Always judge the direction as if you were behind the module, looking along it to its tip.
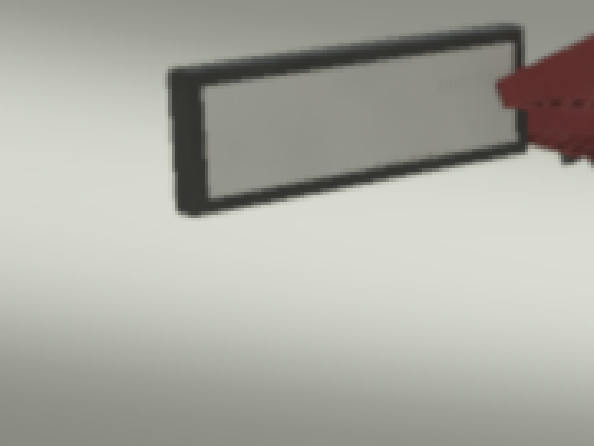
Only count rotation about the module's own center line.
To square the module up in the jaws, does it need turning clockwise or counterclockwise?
clockwise
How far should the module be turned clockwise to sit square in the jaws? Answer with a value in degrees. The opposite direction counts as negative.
30
